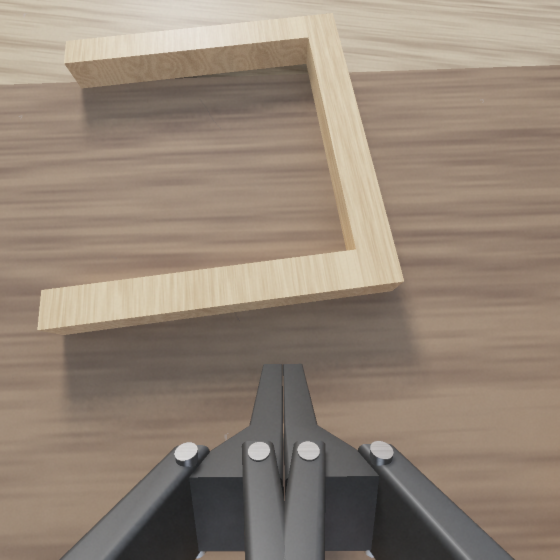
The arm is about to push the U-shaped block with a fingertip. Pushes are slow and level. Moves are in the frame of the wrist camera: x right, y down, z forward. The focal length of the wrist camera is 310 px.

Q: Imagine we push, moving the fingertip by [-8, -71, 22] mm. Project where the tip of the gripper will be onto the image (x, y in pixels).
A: [262, 196]

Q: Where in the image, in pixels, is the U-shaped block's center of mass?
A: [253, 150]

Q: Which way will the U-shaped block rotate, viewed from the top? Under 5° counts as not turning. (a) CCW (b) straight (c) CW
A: b
